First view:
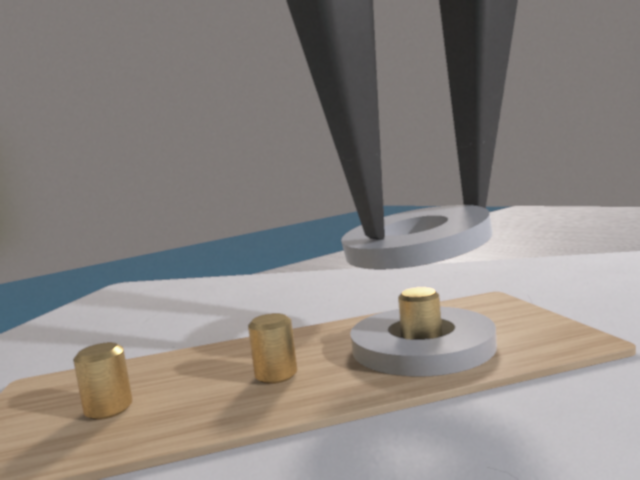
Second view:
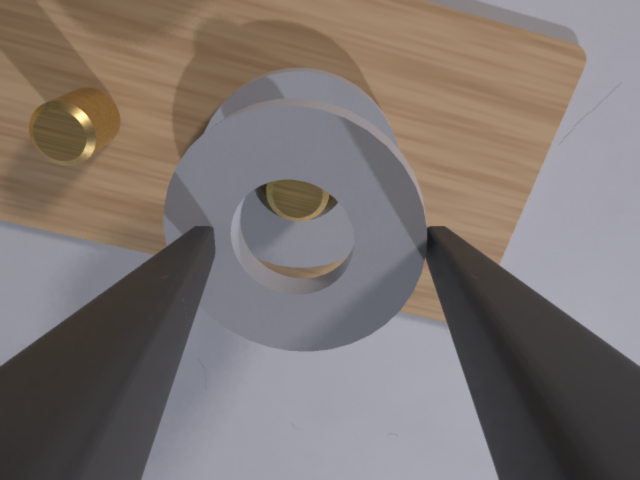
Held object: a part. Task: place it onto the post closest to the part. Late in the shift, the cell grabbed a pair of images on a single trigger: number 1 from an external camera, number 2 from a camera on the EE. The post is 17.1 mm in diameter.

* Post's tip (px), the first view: [418, 291]
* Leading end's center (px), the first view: [417, 244]
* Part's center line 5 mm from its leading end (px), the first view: [414, 232]
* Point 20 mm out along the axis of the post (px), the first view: [414, 244]
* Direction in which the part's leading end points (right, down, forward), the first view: [0.22, 0.95, 0.22]
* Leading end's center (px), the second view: [298, 225]
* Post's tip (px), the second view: [297, 194]
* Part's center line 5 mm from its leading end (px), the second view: [294, 233]
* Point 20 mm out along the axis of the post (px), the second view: [294, 222]
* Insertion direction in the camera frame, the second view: [0.00, -0.41, 0.91]
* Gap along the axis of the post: 20.1 mm
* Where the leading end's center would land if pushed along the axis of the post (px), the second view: [300, 196]
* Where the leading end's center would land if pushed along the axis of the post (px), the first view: [420, 291]
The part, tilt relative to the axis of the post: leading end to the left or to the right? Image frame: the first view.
Right
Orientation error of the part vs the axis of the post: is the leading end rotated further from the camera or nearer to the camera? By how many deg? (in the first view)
5° further
